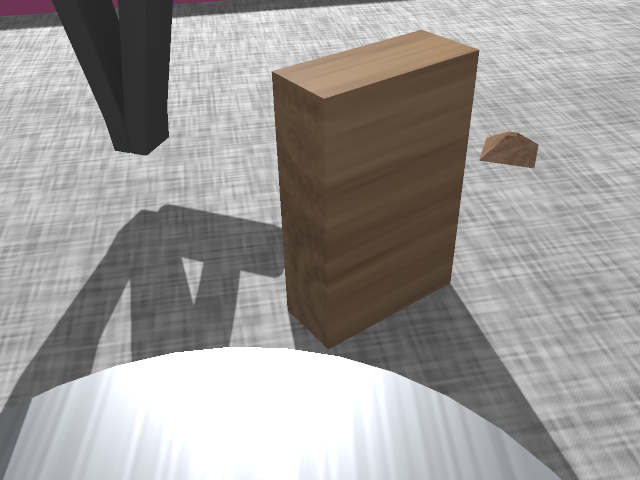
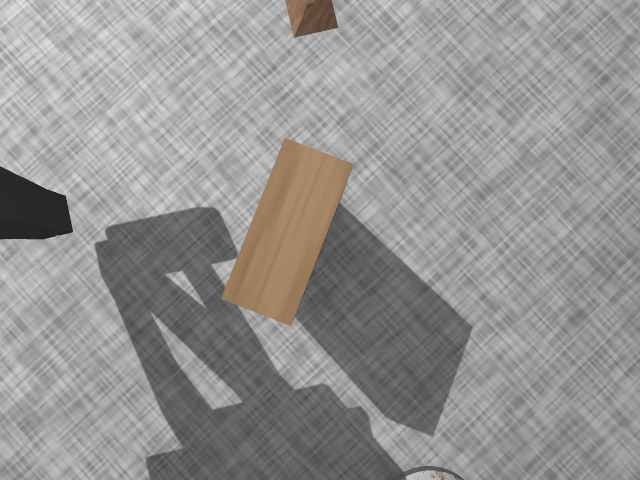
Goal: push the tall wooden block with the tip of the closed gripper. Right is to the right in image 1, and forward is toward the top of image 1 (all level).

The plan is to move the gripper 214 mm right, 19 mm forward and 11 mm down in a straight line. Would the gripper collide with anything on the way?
No
